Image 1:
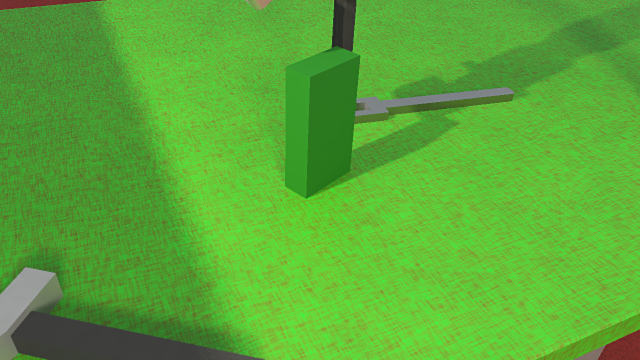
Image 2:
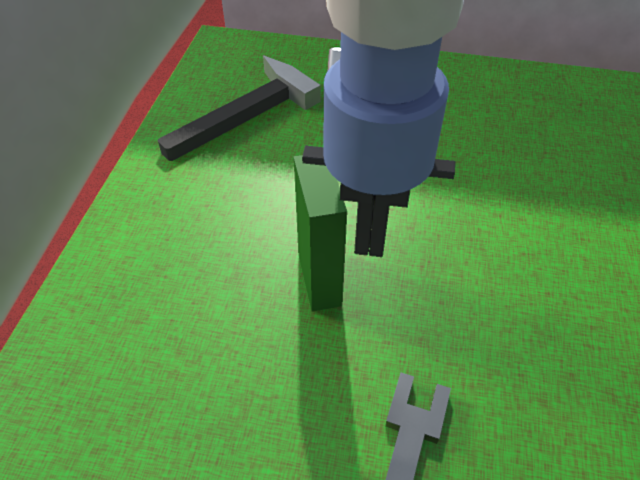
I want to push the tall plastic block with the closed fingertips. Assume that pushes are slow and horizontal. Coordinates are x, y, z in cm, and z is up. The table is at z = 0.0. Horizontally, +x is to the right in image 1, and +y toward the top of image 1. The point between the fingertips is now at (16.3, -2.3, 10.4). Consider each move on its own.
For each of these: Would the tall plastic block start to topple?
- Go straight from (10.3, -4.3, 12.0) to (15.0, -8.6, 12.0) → Yes.
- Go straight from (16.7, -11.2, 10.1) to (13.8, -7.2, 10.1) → Yes.
